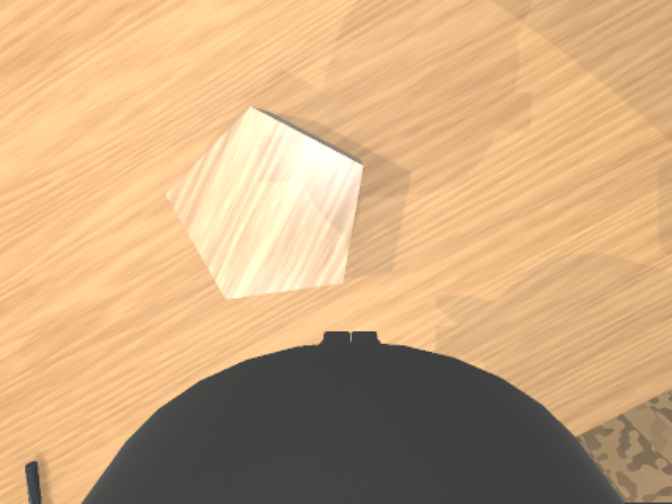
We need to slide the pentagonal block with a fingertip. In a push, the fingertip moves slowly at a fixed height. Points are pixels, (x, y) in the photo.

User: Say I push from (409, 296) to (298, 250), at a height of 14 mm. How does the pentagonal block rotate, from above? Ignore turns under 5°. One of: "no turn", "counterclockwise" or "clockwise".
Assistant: clockwise
